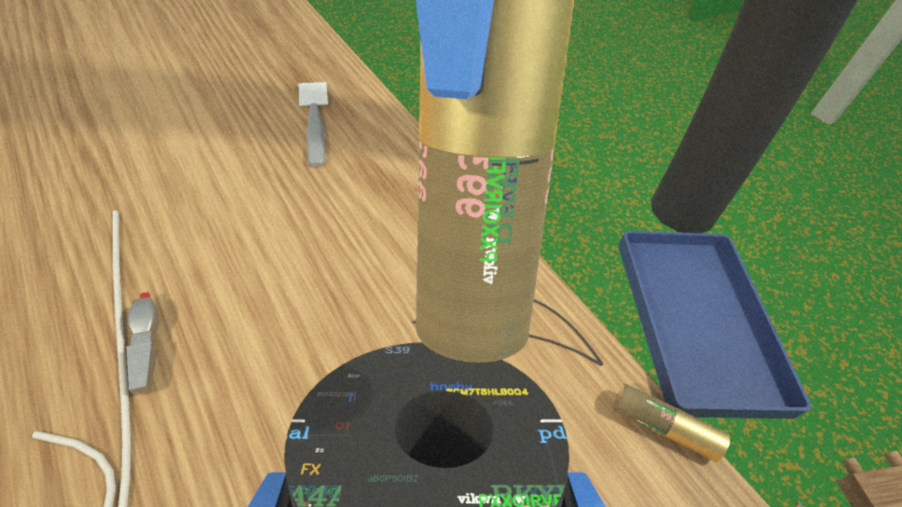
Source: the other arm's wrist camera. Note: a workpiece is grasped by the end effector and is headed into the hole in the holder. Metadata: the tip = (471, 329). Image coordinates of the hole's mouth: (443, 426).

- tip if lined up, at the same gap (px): (446, 323)

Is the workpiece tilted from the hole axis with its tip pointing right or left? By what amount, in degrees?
1° left

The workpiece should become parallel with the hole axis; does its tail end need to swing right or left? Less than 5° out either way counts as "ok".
ok

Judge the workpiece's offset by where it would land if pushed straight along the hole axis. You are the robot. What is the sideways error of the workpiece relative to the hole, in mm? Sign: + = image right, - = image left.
+4.8 mm
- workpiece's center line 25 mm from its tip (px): (481, 202)

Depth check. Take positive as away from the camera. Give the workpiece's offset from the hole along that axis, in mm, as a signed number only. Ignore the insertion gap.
-1.7

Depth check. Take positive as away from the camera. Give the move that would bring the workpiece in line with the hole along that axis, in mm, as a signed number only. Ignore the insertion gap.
+1.7
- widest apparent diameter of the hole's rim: 99 px
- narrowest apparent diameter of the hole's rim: 77 px
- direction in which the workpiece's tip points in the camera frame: [-0.03, 0.89, 0.45]
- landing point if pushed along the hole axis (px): (465, 433)
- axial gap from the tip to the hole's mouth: 28.1 mm

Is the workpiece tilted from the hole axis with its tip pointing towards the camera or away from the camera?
towards

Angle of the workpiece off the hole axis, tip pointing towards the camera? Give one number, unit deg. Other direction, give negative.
5
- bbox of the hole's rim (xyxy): [394, 391, 493, 467]
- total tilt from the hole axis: 5°
